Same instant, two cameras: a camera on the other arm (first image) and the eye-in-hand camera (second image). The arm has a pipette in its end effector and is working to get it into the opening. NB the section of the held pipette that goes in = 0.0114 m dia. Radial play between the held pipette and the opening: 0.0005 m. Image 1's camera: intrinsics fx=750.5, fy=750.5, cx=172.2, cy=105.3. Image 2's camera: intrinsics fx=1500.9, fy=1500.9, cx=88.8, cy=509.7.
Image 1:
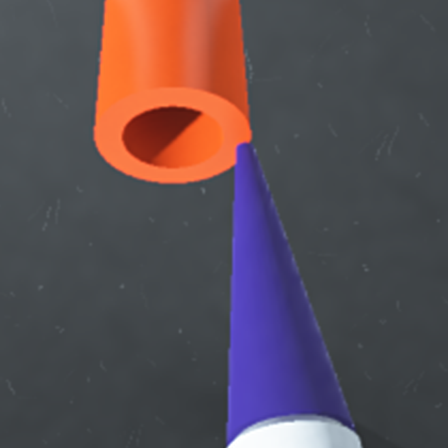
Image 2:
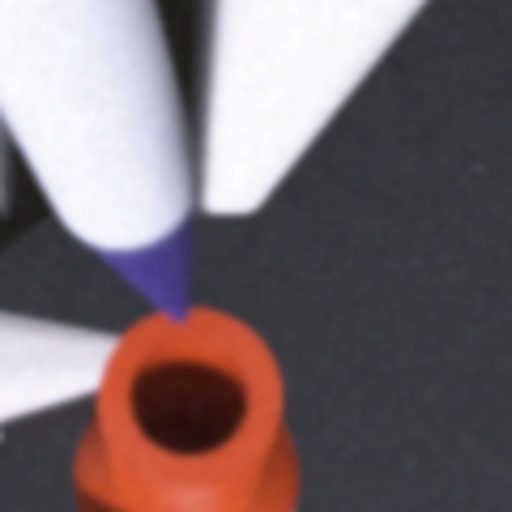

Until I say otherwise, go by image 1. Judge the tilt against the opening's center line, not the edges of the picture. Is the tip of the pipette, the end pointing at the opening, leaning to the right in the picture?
No

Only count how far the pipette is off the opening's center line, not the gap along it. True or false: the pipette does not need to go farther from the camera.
True

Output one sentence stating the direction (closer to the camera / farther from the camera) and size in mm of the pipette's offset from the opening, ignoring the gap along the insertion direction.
The pipette is 2.1 mm farther from the camera.

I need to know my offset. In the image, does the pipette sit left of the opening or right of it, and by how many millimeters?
Right of it, 8.8 mm

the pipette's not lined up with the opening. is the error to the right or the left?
to the right

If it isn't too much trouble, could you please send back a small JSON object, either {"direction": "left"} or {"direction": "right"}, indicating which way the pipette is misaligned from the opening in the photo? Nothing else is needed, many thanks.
{"direction": "right"}

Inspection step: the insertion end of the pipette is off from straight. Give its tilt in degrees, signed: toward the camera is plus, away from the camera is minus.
-6°

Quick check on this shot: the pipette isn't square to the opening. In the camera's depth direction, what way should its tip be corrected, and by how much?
Toward the camera, 6°
